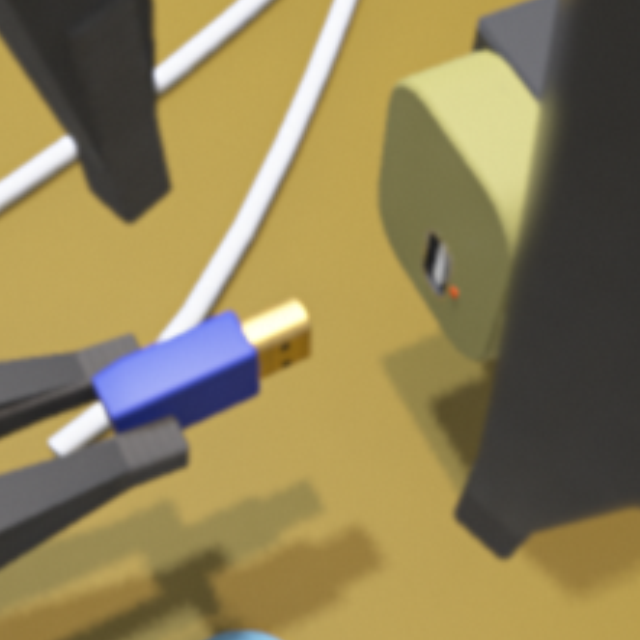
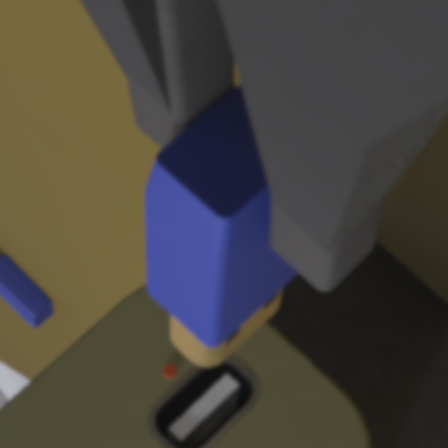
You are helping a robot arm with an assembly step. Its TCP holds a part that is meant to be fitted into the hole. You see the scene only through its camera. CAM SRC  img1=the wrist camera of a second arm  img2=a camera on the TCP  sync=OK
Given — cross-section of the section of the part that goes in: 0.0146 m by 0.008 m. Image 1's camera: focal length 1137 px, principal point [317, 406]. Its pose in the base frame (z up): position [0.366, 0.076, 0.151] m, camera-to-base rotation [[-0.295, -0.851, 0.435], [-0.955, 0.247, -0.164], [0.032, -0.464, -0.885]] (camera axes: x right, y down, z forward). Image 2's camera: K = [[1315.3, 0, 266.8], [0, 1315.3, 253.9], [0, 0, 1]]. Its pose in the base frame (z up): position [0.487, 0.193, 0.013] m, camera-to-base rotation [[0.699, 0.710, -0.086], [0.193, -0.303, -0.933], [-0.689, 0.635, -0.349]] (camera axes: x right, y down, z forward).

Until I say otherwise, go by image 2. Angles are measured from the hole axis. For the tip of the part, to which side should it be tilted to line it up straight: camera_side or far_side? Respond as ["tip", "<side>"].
["tip", "far_side"]
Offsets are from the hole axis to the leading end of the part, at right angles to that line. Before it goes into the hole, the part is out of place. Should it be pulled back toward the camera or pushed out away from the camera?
Pulled back
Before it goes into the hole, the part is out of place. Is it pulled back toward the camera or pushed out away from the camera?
Pushed out
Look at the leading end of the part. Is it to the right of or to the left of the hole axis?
right
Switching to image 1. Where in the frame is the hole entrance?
[436, 265]
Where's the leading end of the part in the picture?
[302, 327]
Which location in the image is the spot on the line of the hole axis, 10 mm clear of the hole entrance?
[392, 284]
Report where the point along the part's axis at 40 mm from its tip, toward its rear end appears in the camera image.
[110, 415]
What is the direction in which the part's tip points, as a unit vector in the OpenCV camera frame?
[0.88, -0.42, 0.22]
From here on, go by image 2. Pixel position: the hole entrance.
[204, 404]
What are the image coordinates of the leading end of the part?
[225, 316]
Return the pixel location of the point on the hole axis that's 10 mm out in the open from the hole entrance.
[206, 381]
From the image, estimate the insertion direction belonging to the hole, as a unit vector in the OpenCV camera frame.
[-0.07, 0.42, 0.91]
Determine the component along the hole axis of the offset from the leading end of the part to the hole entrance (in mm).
29 mm
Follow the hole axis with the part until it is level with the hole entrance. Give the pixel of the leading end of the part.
[216, 393]
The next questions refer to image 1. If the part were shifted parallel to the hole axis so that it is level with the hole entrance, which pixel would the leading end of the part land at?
[435, 272]
